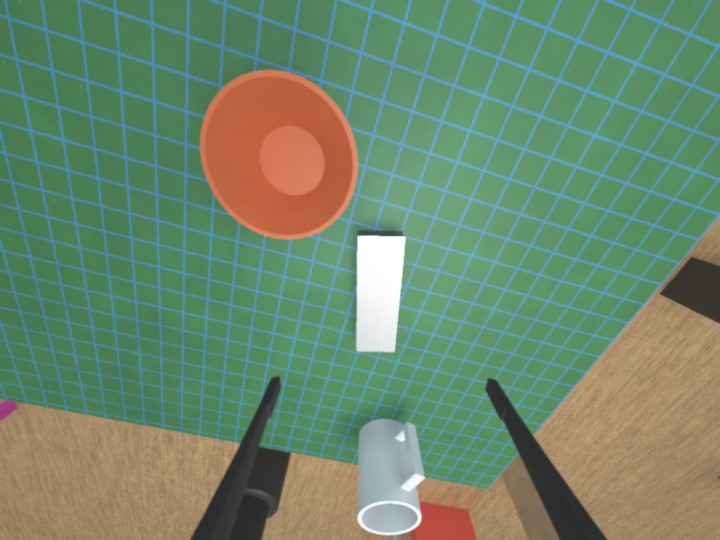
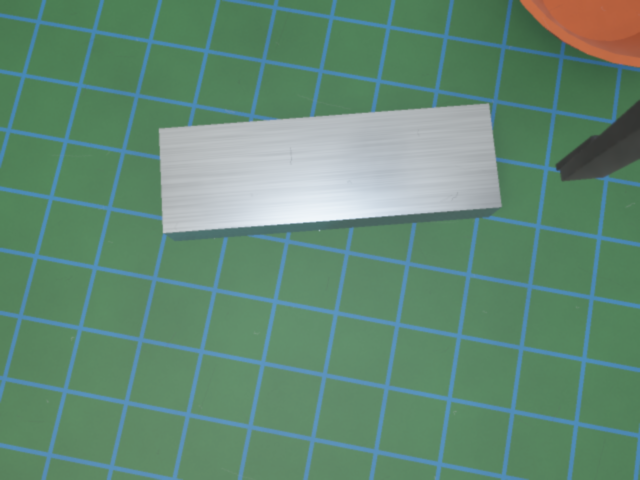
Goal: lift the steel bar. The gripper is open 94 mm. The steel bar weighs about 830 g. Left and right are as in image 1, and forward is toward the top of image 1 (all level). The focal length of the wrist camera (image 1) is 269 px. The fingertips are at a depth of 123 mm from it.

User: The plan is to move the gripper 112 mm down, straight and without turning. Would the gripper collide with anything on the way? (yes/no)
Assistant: no

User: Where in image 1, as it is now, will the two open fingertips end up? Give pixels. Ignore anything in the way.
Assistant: [317, 275] and [430, 276]
